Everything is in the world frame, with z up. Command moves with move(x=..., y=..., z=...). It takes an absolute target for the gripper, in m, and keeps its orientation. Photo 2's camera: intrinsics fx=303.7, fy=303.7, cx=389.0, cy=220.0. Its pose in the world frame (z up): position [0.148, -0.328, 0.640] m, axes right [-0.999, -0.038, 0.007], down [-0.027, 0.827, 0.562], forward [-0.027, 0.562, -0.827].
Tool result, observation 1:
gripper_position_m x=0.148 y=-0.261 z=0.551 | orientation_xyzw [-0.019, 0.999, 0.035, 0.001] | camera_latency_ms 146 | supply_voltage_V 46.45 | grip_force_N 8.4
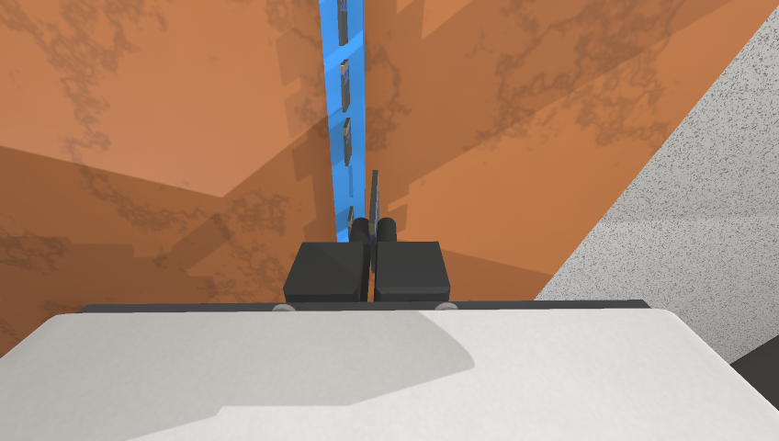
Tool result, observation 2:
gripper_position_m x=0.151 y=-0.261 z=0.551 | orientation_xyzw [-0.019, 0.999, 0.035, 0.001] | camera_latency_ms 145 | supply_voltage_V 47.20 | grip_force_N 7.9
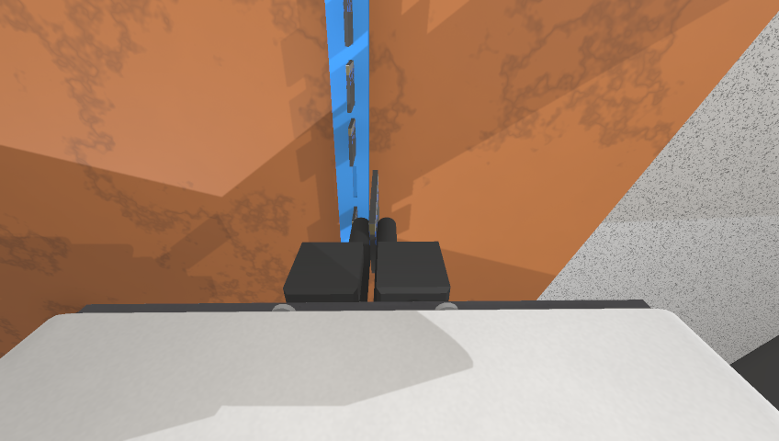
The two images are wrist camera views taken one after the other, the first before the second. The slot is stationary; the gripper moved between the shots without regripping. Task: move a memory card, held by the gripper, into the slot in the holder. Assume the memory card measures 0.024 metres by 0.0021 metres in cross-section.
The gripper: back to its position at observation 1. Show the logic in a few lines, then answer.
Now at x=0.151 y=-0.261 z=0.551
Move by x=-0.003 y=0.000 z=0.000
x: 0.151 - 0.003 = 0.148
y: -0.261 + 0.000 = -0.261
z: 0.551 + 0.000 = 0.551
=> move(x=0.148, y=-0.261, z=0.551)
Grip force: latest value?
7.9 N
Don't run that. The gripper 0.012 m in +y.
move(x=0.151, y=-0.249, z=0.551)
